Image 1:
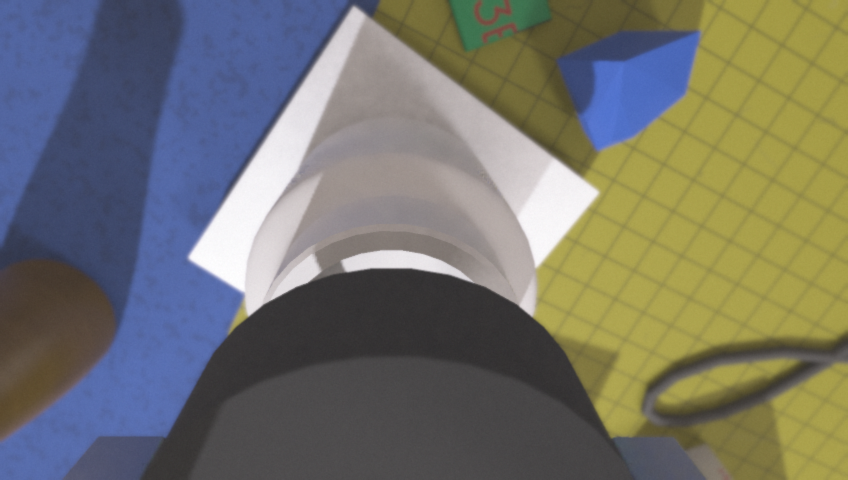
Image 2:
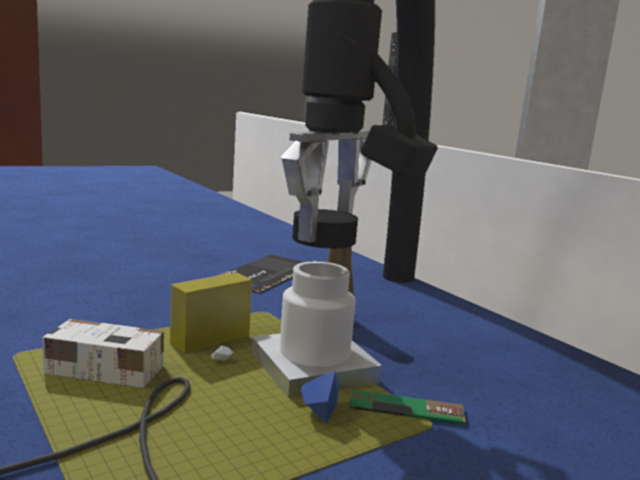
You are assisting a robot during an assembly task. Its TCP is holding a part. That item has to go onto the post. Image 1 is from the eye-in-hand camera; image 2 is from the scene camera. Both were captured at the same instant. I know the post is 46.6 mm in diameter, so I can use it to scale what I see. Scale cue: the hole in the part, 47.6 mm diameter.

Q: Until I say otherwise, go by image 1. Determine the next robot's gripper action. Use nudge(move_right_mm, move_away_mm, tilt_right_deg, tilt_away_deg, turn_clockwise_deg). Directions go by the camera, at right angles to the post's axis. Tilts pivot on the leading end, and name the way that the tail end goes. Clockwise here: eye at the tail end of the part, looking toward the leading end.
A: nudge(-0.1, 0.0, 0, 0, 0)
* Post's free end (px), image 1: (391, 356)
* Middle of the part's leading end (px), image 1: (390, 453)
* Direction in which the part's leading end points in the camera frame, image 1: [-0.04, -0.32, 0.95]
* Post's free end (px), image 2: (321, 269)
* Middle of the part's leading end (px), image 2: (324, 240)
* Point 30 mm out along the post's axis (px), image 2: (324, 234)
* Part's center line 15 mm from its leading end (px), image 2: (325, 222)
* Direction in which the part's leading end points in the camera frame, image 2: [-0.08, 0.97, 0.25]
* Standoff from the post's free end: 25 mm
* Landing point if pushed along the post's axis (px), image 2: (321, 269)
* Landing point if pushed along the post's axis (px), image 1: (391, 356)
